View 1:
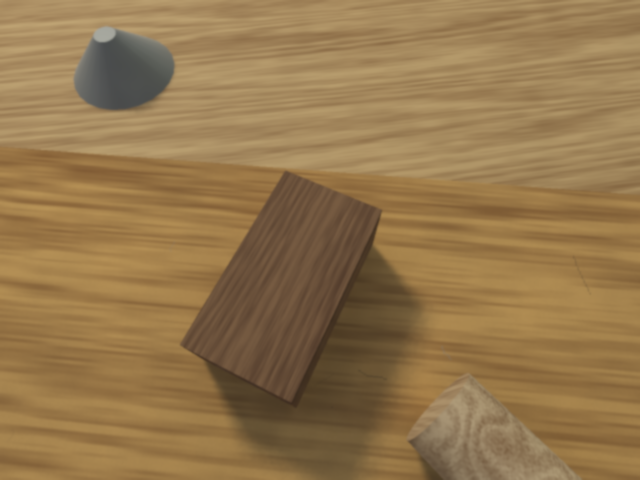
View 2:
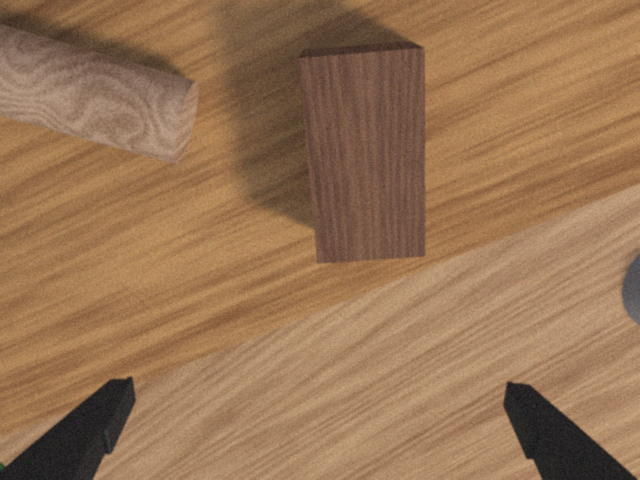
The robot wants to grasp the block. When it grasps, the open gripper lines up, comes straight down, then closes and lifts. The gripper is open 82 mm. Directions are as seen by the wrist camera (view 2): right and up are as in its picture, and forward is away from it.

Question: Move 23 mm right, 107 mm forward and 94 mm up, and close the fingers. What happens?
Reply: It's held firmly, and lifts cleanly.
